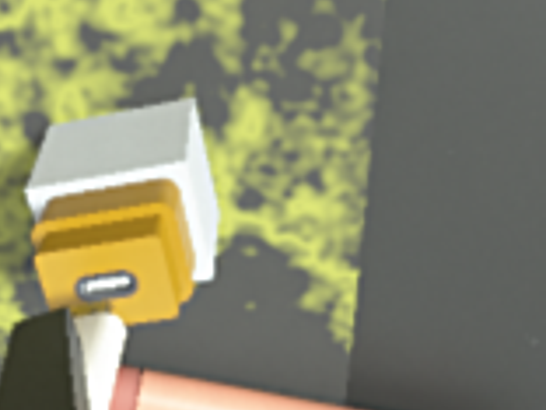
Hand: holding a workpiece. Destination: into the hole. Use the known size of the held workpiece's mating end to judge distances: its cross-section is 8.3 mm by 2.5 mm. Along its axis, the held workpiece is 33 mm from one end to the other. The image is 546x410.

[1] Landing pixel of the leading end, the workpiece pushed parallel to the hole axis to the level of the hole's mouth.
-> (94, 288)
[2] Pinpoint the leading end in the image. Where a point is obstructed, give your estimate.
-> (89, 309)
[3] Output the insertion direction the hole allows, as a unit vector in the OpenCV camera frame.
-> [0.16, -0.50, 0.85]
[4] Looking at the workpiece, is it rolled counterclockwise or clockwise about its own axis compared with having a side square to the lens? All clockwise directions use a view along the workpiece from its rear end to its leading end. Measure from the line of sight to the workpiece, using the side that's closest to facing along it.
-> Counterclockwise
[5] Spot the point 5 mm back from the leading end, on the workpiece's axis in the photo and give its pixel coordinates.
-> (84, 326)
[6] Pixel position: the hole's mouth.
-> (106, 286)
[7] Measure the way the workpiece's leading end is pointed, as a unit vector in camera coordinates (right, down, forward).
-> [0.17, -0.51, 0.85]
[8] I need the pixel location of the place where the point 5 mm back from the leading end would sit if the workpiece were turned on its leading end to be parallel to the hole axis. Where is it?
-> (84, 325)
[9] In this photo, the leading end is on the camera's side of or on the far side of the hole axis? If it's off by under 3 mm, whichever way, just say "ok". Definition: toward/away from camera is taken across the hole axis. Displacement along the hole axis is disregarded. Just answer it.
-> ok
